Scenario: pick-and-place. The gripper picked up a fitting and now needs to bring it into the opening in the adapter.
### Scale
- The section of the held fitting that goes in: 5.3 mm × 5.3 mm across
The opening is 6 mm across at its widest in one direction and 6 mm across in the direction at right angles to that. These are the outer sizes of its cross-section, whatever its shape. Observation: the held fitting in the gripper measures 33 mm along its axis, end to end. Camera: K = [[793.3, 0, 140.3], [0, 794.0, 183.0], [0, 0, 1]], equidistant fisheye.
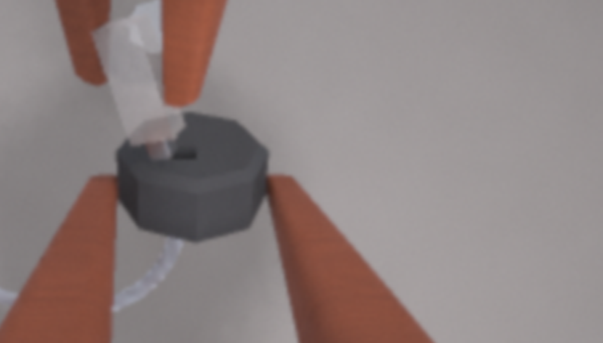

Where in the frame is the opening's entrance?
[183, 152]
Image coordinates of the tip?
[164, 155]
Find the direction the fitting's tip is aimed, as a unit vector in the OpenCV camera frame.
[0.31, 0.87, 0.38]
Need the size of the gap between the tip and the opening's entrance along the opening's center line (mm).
1.1 mm
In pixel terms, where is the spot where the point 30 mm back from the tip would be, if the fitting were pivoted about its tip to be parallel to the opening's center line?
[166, 34]
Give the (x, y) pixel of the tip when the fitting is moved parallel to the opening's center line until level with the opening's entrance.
[164, 159]
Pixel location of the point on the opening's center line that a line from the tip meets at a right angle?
[183, 148]
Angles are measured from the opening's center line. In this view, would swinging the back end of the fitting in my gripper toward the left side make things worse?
Yes
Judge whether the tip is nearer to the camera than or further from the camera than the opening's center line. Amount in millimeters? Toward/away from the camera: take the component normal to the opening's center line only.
Nearer, 3.1 mm
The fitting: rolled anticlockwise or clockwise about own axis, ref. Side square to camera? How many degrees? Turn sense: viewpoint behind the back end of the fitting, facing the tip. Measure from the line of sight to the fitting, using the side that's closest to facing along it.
Can't tell exactly from this view: probably between 53 degrees clockwise and 1 degree anticlockwise. A closer look or another angle would help.
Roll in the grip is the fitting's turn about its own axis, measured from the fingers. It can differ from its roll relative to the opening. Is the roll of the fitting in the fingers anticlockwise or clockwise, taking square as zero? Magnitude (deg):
Can't tell exactly from this view: somewhere between 1 degree anticlockwise and 55 degrees anticlockwise. I'd look again from closer, or from another side.
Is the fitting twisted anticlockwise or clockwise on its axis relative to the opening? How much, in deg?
Hard to tell from this view: probably between 30 degrees clockwise and 23 degrees anticlockwise. A closer look or another angle would help.
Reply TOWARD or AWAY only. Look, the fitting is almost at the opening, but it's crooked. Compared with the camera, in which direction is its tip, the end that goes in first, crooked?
TOWARD
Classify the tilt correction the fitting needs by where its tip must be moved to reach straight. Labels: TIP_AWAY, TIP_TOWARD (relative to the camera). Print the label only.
TIP_AWAY
